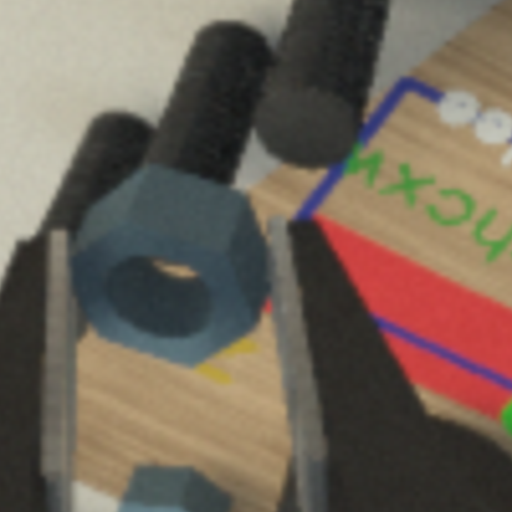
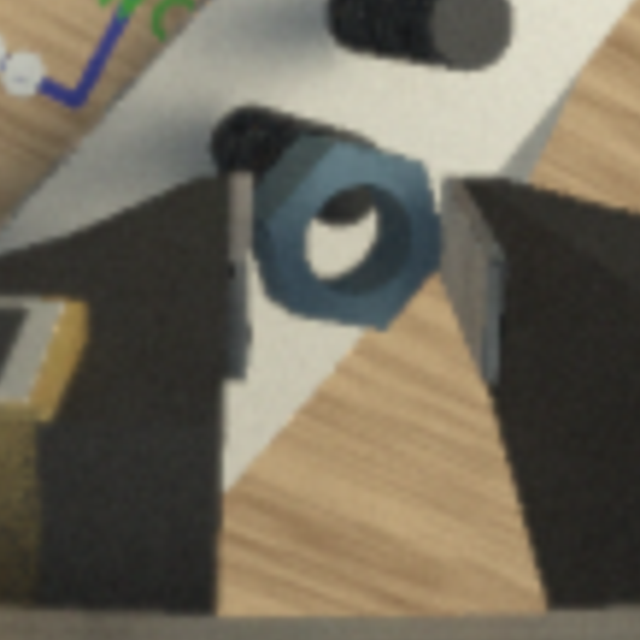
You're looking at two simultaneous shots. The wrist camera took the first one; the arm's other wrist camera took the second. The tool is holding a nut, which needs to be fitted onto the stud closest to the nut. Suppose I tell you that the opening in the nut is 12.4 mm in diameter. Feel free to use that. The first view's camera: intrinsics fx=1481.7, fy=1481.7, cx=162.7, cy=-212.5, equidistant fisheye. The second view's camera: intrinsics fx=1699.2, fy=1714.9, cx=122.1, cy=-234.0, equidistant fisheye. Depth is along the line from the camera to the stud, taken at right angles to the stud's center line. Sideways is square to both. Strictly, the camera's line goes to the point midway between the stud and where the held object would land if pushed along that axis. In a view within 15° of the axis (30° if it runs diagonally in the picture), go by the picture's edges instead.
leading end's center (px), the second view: (327,223)
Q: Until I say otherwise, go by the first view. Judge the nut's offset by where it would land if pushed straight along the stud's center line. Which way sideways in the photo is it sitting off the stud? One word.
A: right
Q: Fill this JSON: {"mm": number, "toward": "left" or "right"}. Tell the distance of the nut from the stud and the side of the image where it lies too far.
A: {"mm": 2.2, "toward": "right"}
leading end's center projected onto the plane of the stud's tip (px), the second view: (313,217)
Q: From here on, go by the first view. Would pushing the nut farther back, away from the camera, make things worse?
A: No
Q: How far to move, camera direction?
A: 5.2 mm away from the camera.
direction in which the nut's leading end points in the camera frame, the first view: [0.27, -0.41, 0.87]
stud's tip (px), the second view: (343,179)
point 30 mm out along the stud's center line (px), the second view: (448,217)
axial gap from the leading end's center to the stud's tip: 4.6 mm
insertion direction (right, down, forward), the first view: [0.26, -0.43, 0.86]
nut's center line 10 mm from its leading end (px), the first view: (159,296)
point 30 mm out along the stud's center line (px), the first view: (89,424)
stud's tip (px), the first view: (164,233)
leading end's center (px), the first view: (184,237)
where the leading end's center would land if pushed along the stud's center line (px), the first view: (193,210)
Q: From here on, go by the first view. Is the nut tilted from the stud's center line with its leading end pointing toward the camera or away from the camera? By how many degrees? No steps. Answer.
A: away, 1 degree
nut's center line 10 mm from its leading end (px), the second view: (360,239)
